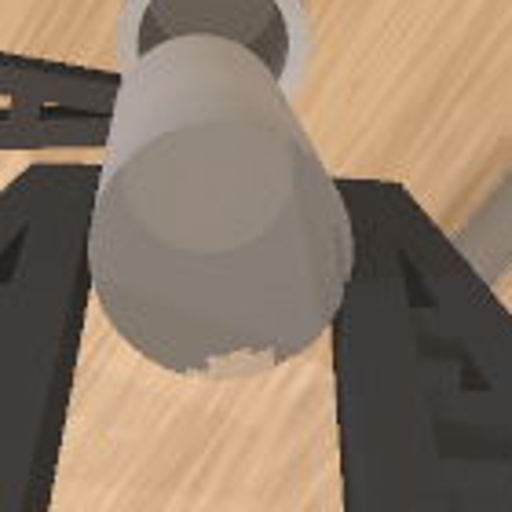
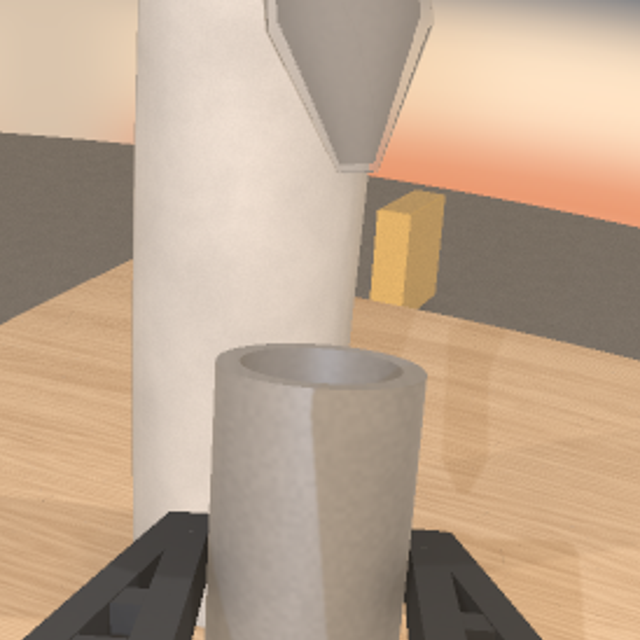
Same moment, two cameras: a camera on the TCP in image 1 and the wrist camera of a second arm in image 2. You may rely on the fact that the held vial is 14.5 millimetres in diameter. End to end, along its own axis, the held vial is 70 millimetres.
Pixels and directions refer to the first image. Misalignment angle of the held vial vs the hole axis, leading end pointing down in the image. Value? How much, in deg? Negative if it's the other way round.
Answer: 6
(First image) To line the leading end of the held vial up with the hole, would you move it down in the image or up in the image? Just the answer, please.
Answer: Up
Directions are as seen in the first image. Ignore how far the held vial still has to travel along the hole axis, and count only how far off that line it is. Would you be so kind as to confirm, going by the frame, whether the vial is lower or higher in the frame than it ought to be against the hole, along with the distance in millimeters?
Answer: Lower, 1.8 mm
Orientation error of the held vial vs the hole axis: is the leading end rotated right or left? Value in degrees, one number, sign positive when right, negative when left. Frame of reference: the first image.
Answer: -1
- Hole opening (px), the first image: (212, 44)
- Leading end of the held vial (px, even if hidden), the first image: (196, 102)
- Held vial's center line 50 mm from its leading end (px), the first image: (211, 192)
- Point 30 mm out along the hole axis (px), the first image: (212, 113)
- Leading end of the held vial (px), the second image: (357, 172)
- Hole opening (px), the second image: (321, 364)
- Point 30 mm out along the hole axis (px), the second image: (342, 39)
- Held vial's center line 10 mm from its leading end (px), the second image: (351, 61)
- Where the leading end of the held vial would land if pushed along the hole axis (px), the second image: (343, 369)
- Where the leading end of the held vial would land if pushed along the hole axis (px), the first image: (198, 61)
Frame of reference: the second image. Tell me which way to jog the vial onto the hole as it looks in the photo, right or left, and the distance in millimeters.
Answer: Left, 2.0 millimeters
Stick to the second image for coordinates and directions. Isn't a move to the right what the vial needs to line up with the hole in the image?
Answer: No
